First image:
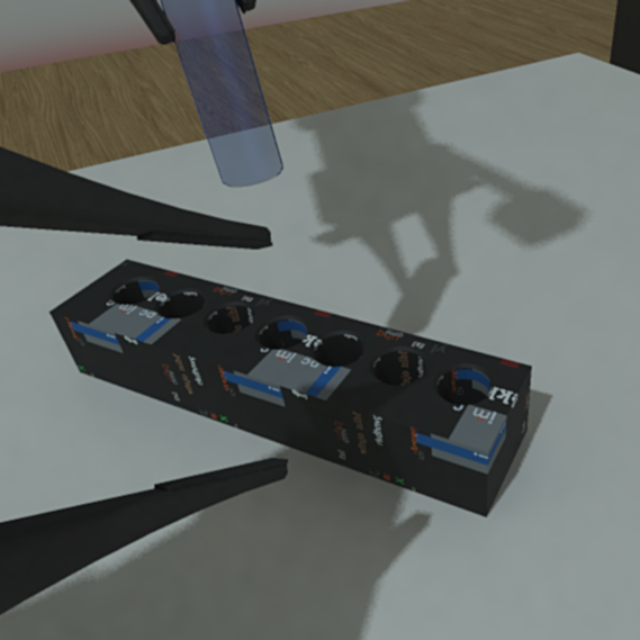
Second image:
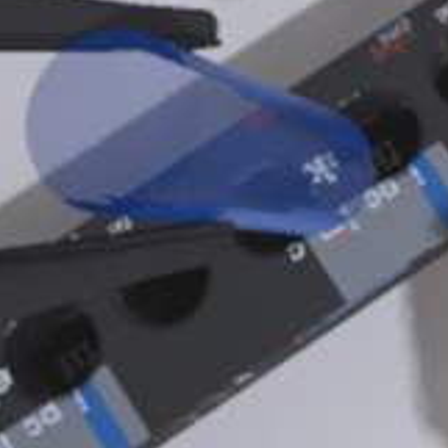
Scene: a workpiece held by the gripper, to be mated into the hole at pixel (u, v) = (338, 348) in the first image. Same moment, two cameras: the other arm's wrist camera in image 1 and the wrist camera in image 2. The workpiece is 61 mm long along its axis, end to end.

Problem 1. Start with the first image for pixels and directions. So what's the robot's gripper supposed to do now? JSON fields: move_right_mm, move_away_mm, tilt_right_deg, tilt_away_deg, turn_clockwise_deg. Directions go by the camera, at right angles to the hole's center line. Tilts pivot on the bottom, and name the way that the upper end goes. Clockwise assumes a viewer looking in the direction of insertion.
{"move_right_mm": 16.0, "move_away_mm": 4.4, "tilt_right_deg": 5, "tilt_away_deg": -8, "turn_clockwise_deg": 0}

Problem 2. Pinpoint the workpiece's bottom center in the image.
(253, 176)

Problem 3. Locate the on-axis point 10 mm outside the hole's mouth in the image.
(334, 327)

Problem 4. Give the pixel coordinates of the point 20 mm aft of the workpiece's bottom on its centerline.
(232, 107)

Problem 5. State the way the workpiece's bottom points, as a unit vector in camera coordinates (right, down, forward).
[0.16, 0.84, 0.53]

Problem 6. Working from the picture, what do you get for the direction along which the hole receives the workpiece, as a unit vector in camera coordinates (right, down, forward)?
[0.04, 0.77, 0.63]

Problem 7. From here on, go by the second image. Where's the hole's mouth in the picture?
(373, 135)

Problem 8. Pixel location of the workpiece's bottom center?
(314, 171)

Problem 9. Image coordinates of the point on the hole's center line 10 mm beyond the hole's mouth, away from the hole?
(367, 127)

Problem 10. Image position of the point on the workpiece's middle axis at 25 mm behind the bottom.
(250, 155)

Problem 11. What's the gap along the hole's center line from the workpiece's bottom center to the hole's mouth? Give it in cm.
7.3 cm

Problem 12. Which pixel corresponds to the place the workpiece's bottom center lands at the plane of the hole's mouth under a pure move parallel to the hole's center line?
(370, 217)

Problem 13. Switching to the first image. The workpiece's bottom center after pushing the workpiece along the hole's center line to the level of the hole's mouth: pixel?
(296, 364)
